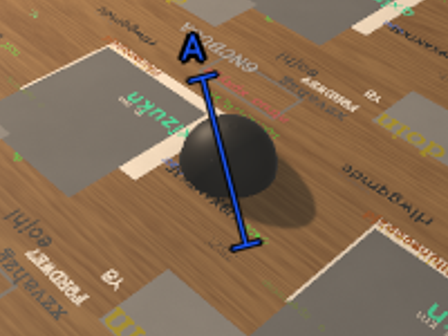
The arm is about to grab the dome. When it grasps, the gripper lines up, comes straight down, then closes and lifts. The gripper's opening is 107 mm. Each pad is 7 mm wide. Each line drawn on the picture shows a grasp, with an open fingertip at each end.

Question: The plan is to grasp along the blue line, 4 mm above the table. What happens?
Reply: It's held firmly, and lifts cleanly.
